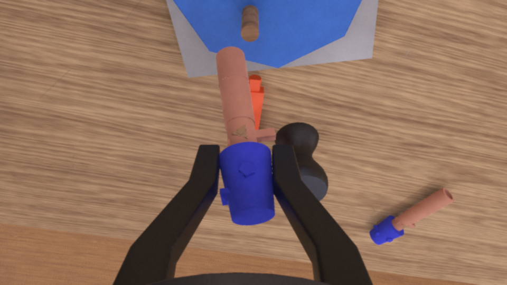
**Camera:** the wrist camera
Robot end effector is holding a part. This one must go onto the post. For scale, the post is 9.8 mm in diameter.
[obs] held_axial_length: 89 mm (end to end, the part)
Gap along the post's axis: 13.9 mm
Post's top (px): (249, 33)
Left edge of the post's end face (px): (240, 33)
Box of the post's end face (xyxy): [240, 25, 258, 41]
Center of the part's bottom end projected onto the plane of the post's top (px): (231, 44)
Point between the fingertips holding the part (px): (246, 152)

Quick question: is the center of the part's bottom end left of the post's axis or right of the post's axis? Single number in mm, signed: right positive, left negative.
-9.7

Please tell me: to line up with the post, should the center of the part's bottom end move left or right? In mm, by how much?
Right, 9.7 mm
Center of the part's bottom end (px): (230, 57)

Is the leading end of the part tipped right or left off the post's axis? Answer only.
Left
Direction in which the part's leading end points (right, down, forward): [-0.14, -0.83, 0.55]

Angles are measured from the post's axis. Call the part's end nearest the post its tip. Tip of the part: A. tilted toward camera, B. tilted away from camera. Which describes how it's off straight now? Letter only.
A

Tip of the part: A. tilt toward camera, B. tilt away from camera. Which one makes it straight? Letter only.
B
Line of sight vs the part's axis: 44°

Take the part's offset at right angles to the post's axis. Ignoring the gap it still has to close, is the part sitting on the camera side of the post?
No

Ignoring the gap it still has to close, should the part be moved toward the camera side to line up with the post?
Yes
